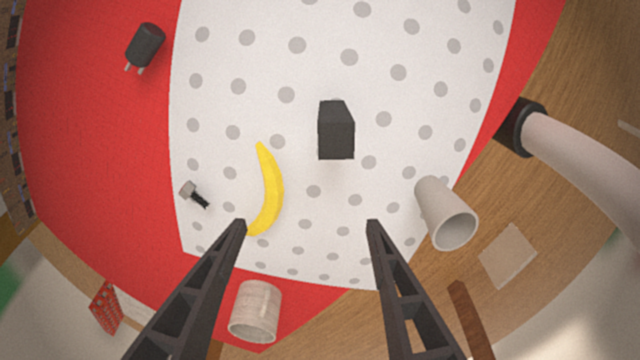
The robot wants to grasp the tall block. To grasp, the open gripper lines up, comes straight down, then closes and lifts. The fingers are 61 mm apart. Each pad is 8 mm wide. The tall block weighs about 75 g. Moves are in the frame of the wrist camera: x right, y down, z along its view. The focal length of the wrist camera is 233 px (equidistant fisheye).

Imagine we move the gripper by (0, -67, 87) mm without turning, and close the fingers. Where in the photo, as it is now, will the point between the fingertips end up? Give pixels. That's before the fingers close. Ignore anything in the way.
(311, 130)

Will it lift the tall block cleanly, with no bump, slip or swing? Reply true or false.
false

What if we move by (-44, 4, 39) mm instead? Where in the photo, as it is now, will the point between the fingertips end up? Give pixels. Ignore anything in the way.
(244, 219)

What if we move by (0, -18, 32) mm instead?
(308, 187)

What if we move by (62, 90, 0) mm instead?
(404, 353)

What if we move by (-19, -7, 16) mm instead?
(273, 207)

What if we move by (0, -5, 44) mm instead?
(309, 205)

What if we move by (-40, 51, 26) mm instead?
(250, 290)

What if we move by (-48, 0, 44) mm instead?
(241, 211)

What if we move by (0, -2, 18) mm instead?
(306, 216)
